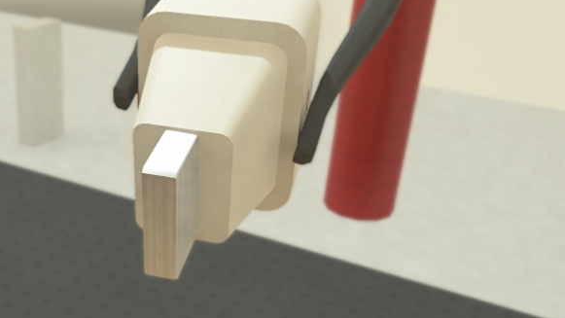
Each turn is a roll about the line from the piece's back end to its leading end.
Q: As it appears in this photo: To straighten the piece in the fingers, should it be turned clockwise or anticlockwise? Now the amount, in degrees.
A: clockwise, 10°
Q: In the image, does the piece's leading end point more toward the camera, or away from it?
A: toward
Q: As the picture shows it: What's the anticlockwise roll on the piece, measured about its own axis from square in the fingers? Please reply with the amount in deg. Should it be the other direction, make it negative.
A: 10
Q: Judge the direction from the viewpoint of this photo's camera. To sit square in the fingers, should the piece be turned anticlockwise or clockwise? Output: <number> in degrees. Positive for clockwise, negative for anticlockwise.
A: 10
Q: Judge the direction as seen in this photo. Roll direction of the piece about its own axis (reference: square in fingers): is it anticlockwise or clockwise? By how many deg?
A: anticlockwise, 10°
